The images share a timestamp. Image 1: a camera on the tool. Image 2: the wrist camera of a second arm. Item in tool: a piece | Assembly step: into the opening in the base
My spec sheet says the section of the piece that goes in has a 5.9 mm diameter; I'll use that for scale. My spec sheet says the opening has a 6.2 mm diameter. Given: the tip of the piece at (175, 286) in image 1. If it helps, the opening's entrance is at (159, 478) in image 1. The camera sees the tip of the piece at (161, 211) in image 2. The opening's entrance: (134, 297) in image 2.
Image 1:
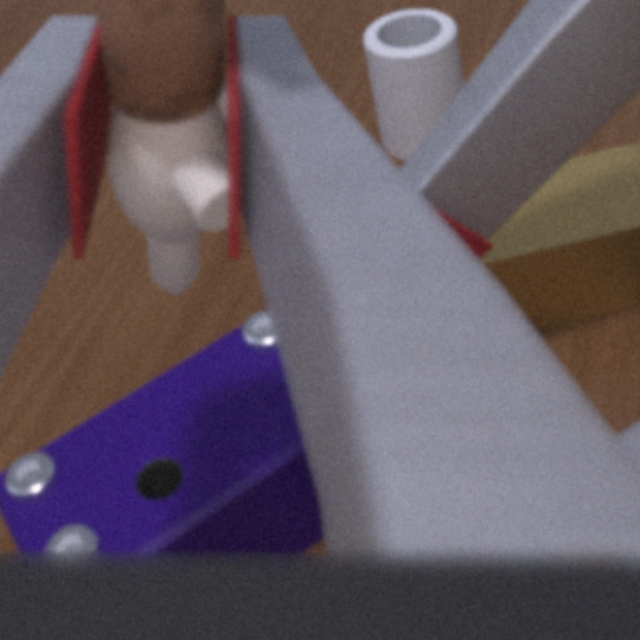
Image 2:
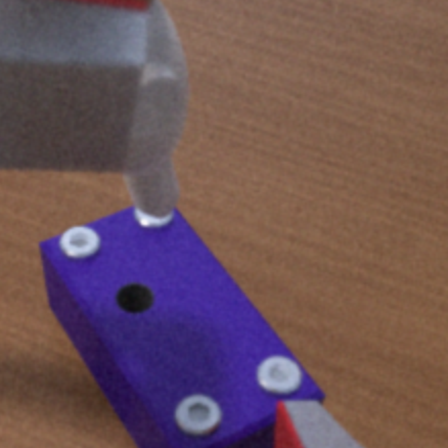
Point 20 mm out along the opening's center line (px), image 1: (119, 372)
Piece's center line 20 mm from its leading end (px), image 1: (169, 175)
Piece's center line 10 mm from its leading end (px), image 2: (145, 162)
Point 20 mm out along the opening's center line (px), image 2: (134, 208)
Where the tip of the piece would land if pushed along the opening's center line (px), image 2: (156, 343)
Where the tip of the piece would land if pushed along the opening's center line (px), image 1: (225, 444)
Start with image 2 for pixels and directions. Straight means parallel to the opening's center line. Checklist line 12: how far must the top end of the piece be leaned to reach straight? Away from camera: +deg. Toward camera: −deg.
12°
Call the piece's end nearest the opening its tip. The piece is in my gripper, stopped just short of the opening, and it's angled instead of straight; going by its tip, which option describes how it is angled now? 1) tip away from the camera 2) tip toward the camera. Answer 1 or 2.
1
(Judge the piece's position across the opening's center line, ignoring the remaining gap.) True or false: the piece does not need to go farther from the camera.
False
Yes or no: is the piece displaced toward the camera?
Yes
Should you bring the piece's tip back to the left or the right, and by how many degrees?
The left, 12°
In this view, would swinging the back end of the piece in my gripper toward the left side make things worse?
Yes
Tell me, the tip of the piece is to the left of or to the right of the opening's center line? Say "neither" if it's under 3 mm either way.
Right
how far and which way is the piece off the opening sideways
3.7 mm right
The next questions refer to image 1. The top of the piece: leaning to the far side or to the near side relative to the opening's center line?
Near side
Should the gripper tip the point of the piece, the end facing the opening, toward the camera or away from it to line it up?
Toward the camera
